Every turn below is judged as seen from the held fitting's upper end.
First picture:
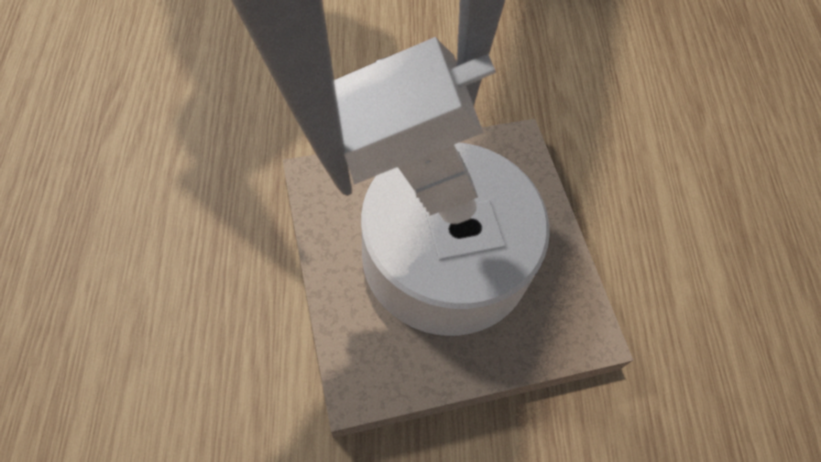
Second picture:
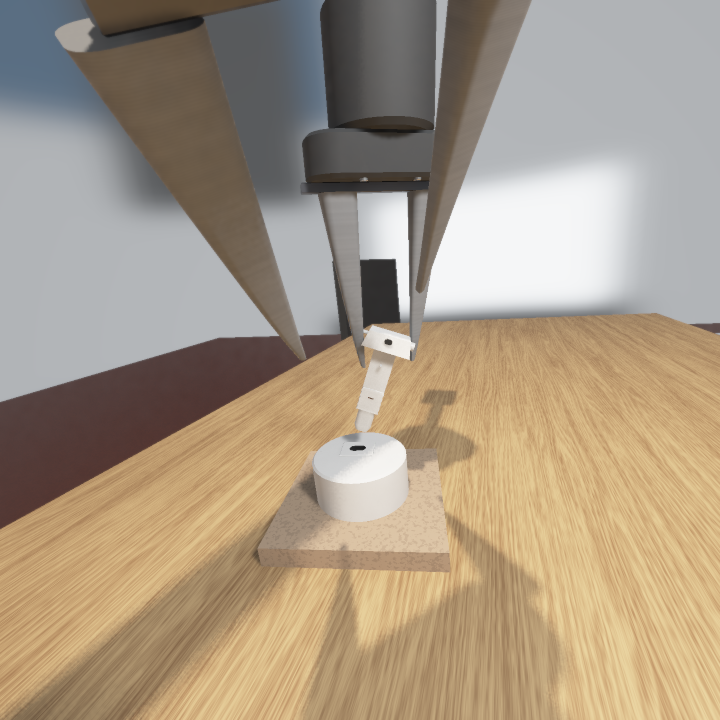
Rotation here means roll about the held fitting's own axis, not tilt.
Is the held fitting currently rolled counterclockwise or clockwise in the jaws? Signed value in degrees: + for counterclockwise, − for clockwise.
-22
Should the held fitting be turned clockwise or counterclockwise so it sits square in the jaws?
Counterclockwise
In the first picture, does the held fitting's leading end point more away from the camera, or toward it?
Away
